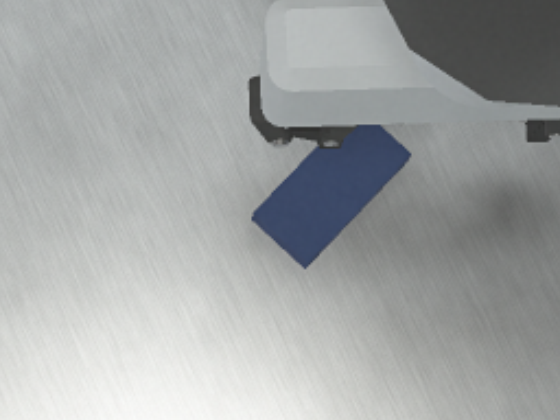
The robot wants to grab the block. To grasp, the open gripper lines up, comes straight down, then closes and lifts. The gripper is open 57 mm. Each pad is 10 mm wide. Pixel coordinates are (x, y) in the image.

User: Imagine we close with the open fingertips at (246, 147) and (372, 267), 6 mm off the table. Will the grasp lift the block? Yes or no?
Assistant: Yes
